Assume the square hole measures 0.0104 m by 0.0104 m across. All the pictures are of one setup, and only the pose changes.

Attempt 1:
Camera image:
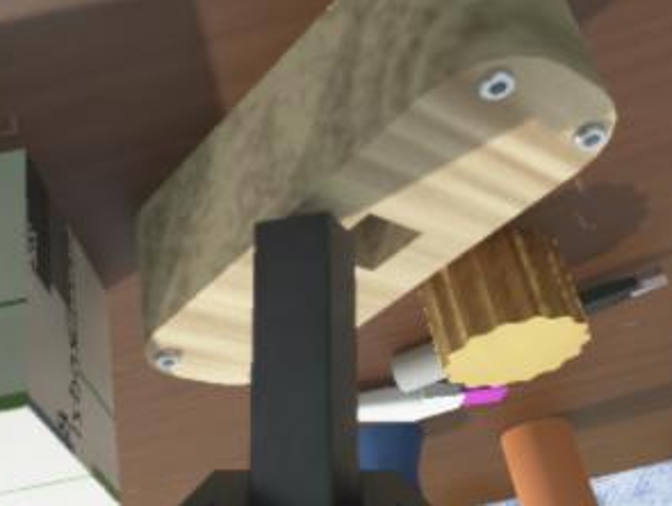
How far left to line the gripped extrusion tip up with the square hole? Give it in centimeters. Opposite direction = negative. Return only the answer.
-0.79

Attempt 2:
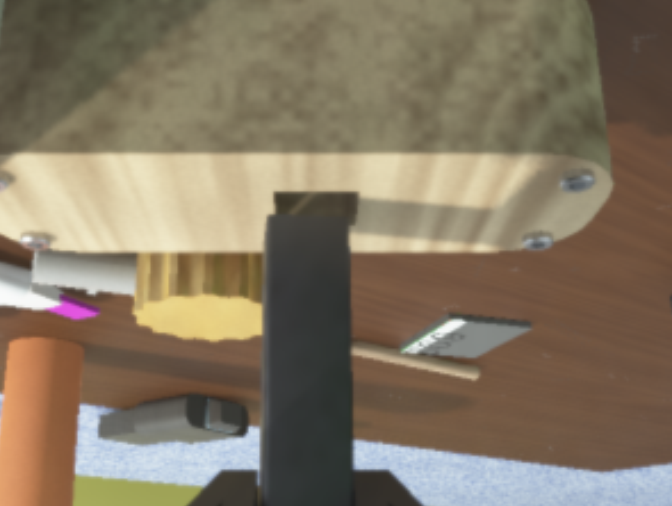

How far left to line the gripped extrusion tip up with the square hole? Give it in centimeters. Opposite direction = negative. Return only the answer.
-0.14

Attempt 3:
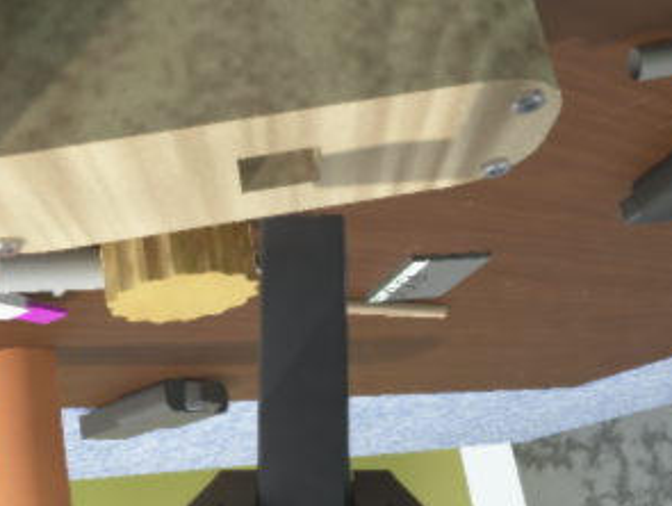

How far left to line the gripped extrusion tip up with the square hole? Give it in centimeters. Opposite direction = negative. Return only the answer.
0.17

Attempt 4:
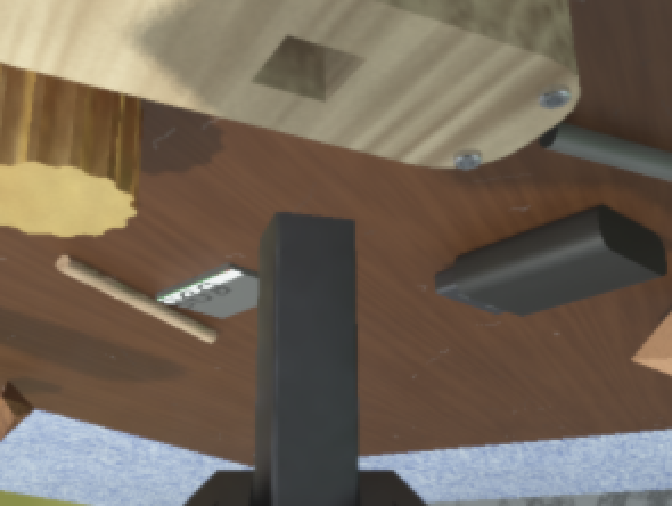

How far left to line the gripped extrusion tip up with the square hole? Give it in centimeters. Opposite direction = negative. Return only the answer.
-0.04

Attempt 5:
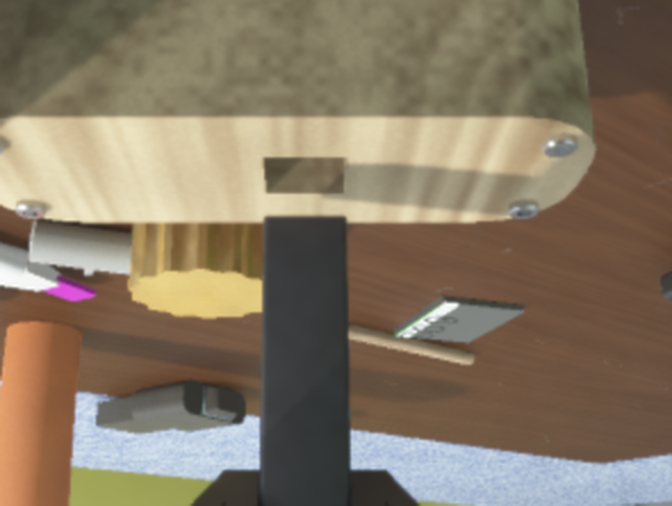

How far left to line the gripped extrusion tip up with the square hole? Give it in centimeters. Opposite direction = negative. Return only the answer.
0.00

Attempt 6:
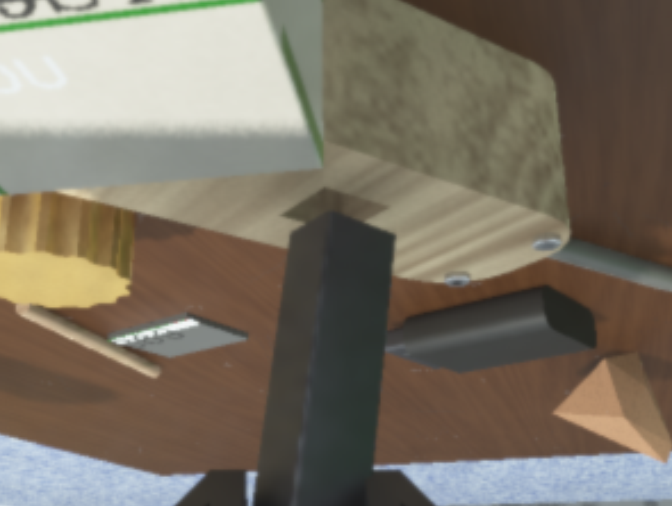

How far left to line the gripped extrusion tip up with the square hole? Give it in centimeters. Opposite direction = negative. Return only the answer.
0.10

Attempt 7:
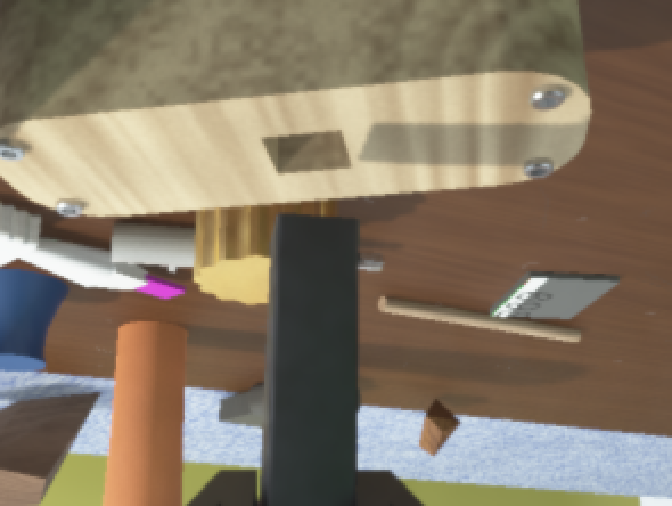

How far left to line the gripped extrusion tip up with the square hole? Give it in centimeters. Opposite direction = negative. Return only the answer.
0.07

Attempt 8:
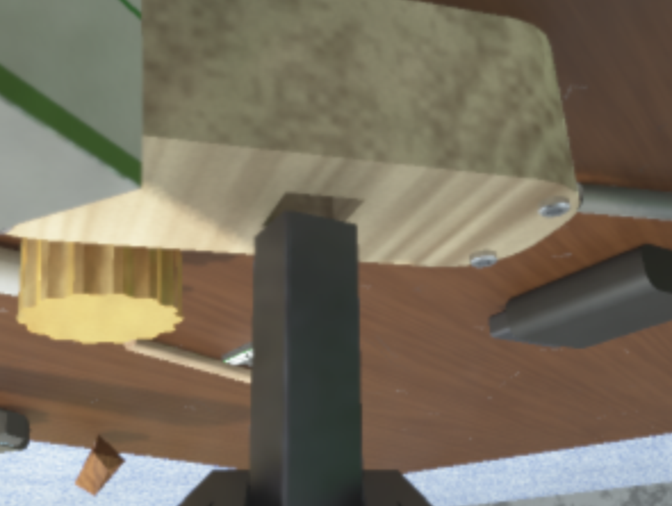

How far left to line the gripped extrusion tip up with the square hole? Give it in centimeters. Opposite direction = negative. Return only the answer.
-0.10
